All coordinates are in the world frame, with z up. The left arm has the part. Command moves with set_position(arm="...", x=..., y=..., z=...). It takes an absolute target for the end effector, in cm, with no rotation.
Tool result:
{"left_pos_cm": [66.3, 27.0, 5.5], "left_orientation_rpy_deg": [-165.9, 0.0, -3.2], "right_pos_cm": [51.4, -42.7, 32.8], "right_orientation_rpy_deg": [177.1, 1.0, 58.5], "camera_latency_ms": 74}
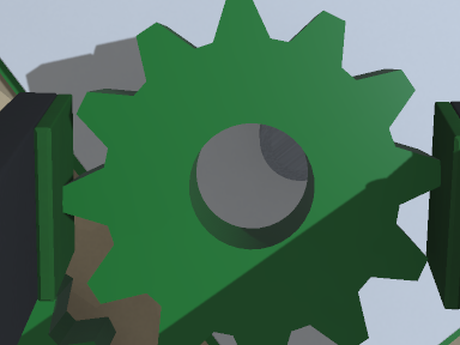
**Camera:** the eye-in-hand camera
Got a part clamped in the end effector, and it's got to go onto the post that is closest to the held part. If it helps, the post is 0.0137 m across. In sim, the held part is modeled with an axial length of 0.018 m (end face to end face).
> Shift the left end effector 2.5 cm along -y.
set_position(arm="left", x=66.3, y=24.5, z=5.5)
